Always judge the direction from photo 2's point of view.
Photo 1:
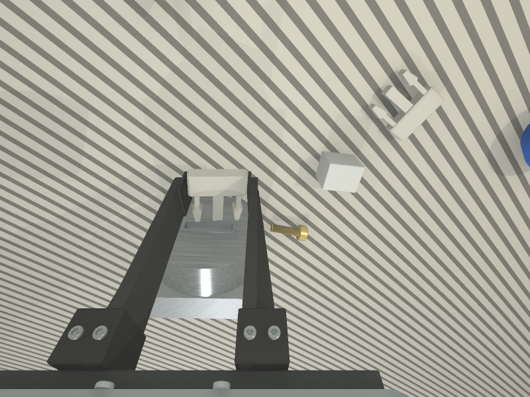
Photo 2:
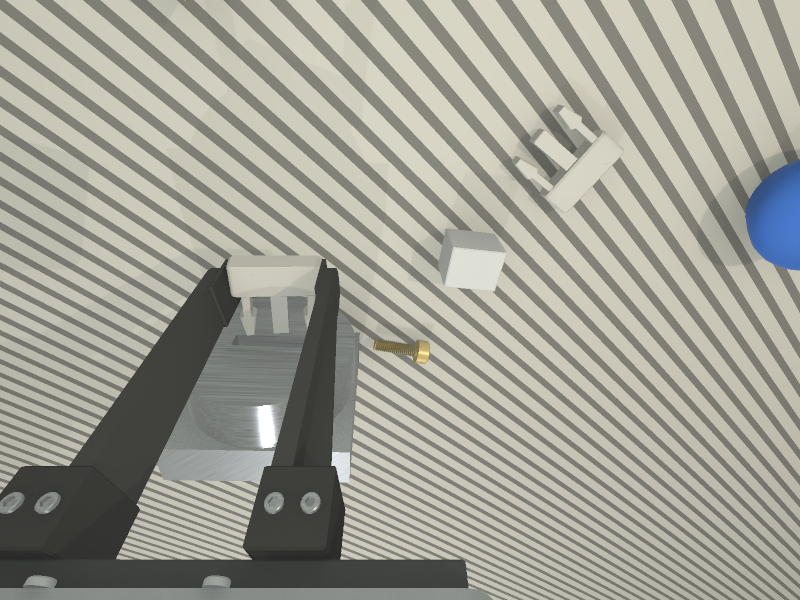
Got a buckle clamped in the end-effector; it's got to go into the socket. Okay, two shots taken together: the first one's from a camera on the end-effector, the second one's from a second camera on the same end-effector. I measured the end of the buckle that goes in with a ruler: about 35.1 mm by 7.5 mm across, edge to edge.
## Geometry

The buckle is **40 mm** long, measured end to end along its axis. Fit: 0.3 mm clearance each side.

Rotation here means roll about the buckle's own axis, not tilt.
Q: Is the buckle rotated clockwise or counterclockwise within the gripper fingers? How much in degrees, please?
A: Counterclockwise, 11°
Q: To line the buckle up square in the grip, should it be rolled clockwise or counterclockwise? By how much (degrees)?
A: Clockwise, 11°
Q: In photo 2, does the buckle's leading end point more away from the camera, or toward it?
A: Away
